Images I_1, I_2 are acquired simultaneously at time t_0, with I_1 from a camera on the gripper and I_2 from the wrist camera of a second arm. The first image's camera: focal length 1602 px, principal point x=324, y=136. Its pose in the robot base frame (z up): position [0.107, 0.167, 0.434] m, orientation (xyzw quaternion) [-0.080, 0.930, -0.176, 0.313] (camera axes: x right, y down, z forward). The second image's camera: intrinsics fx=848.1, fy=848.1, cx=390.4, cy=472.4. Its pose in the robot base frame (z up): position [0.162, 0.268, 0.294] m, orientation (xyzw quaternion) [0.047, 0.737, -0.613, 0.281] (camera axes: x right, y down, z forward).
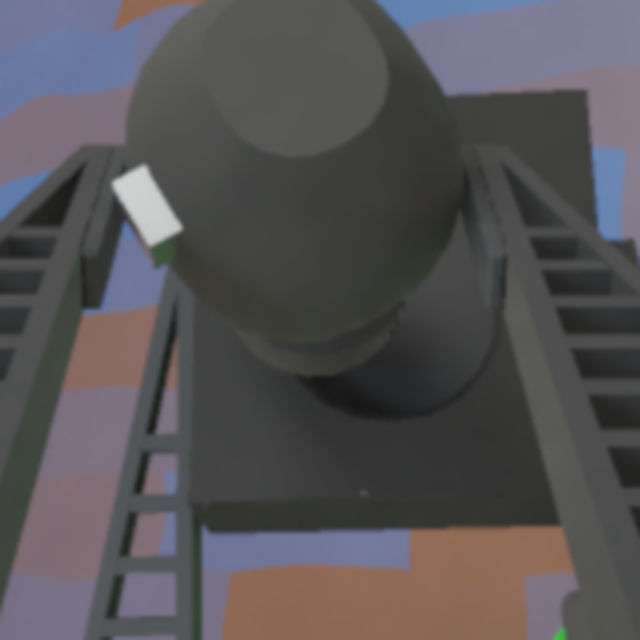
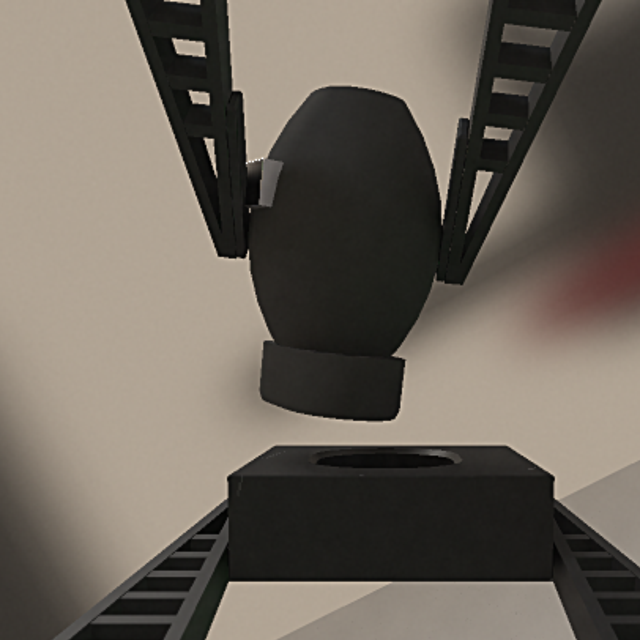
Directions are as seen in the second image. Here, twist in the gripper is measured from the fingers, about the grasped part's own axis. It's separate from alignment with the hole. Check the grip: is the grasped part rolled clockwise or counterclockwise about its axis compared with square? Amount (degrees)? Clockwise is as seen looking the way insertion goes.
counterclockwise, 31°

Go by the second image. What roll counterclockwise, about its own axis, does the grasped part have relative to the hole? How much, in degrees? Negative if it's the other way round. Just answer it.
31

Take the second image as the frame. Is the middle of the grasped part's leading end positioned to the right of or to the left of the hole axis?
left

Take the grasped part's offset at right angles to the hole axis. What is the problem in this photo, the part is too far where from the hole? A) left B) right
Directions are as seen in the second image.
A

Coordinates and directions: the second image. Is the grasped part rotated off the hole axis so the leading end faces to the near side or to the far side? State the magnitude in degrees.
far side, 4°
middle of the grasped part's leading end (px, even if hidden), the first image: x=294, y=256
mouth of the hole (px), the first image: x=388, y=274
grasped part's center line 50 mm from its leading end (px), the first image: x=294, y=74
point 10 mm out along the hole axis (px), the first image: x=382, y=242
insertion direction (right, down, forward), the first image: [0.10, 0.44, 0.89]
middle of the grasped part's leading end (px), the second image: x=327, y=408
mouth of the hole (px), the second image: x=385, y=457
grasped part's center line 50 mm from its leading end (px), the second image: x=357, y=109
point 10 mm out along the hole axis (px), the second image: x=385, y=400
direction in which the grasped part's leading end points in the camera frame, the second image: [-0.11, 0.98, 0.18]
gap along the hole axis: 8.8 mm
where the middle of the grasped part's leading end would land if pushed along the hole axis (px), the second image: x=327, y=457
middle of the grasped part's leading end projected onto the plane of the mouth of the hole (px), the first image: x=302, y=283
